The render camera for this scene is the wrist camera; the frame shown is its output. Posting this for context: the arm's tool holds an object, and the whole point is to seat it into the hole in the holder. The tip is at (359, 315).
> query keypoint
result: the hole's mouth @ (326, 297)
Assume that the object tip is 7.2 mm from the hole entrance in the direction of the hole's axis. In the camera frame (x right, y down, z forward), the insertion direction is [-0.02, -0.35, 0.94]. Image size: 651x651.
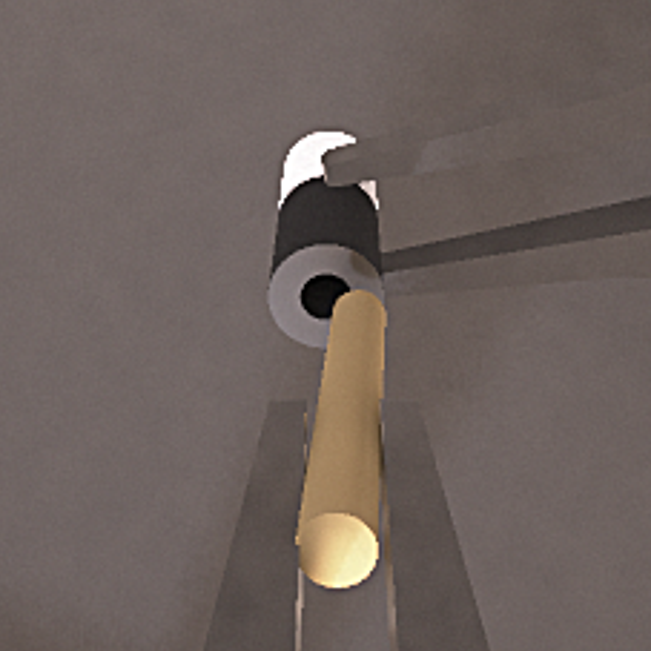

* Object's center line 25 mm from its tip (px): (351, 389)
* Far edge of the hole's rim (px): (326, 320)
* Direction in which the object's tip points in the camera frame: [0.03, -0.22, 0.97]
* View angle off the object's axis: 21.5 degrees
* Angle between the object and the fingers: 10.6 degrees
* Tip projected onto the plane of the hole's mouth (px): (358, 292)

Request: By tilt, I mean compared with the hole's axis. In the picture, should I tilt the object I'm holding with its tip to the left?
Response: Yes

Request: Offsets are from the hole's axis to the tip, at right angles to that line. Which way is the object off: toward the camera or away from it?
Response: Toward the camera, 0.9 mm.

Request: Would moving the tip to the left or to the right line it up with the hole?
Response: Left

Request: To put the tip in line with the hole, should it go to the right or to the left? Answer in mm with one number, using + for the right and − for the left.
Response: -4.9

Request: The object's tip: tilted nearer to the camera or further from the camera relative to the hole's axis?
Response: Further

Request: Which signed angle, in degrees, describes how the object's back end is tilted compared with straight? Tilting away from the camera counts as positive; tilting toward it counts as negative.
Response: -7.6°
